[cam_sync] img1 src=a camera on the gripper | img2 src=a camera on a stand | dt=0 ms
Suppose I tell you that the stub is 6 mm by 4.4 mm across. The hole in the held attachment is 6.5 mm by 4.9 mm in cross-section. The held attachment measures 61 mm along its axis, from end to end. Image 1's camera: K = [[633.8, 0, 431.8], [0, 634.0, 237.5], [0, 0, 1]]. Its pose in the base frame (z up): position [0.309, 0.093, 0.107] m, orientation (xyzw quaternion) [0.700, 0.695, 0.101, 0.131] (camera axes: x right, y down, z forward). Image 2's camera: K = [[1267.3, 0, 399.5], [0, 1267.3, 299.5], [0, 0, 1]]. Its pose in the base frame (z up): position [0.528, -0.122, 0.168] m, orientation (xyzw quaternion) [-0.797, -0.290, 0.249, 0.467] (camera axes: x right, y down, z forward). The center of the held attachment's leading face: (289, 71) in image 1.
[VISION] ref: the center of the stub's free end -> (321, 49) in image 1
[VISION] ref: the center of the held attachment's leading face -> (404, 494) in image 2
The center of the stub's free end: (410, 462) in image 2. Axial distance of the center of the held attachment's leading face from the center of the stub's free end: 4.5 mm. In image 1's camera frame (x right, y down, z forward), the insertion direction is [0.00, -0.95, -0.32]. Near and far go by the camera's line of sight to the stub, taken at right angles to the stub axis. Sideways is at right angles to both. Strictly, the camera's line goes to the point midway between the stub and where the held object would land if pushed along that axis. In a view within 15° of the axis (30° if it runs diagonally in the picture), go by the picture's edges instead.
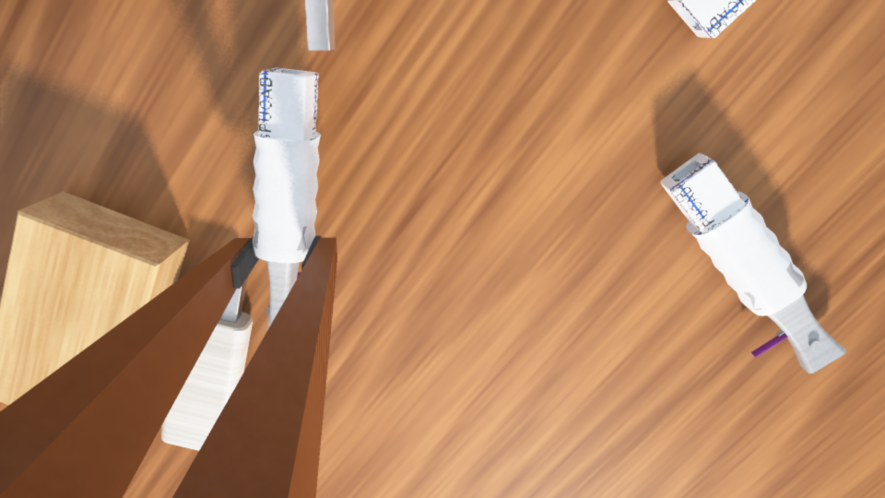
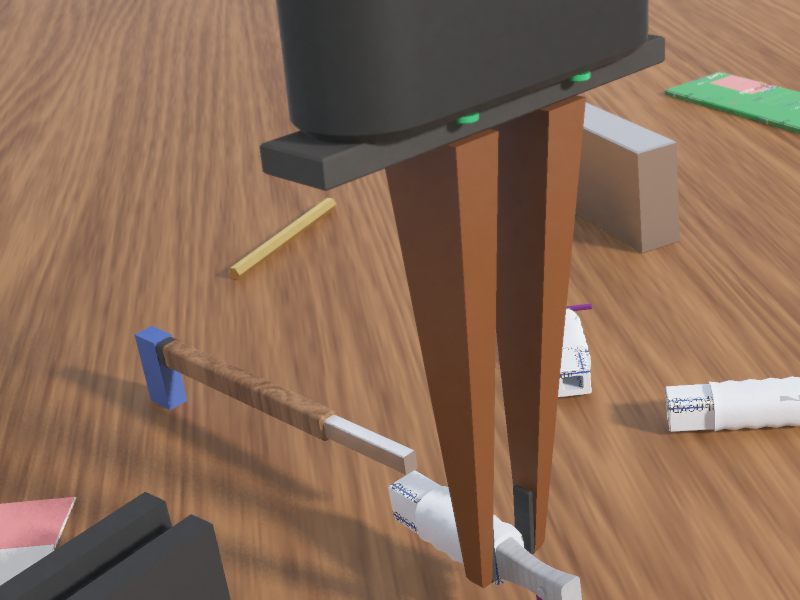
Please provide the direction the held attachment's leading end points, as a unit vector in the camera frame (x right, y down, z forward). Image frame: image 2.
[-0.62, -0.27, 0.73]
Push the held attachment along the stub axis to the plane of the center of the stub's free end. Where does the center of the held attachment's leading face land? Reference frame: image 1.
(288, 48)
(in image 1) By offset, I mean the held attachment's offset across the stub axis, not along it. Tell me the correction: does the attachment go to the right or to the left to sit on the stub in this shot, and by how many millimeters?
To the right, 6.5 millimeters
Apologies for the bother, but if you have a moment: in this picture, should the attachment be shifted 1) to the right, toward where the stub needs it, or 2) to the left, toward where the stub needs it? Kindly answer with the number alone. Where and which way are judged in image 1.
1
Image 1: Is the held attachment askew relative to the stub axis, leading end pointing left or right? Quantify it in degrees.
5.8° right
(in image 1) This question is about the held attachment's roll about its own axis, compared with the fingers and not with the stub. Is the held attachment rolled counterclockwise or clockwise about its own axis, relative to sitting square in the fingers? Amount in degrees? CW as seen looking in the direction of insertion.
5.1° counterclockwise
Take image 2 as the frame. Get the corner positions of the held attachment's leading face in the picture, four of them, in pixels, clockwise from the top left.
(387, 485), (415, 469), (420, 502), (393, 519)
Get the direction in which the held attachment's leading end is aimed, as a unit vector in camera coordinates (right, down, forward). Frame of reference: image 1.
[0.10, -0.94, -0.33]
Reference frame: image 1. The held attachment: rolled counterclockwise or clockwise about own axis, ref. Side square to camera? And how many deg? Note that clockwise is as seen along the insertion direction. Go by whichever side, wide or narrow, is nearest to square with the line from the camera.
15.7° counterclockwise
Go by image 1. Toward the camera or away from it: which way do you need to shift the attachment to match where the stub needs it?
Toward
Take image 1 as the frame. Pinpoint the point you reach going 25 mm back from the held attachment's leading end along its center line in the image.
(286, 189)
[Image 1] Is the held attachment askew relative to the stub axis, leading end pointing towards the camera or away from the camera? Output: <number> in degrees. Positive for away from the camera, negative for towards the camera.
-1.3
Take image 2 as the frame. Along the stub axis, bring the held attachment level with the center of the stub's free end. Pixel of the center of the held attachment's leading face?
(392, 488)
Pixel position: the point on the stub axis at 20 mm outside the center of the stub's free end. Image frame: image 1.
(327, 151)
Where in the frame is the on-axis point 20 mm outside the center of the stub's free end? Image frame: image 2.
(465, 488)
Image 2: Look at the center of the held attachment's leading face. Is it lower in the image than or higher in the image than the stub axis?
lower
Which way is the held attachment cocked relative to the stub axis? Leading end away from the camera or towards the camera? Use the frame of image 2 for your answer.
away
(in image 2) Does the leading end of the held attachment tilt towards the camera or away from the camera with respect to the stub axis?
away
